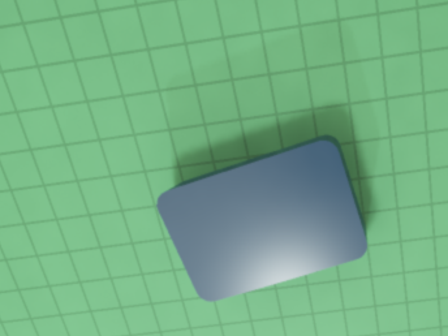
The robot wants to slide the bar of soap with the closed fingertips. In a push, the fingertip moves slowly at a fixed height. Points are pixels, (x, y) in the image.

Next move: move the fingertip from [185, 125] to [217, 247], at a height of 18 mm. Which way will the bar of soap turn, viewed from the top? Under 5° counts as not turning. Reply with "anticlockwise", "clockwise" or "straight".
anticlockwise
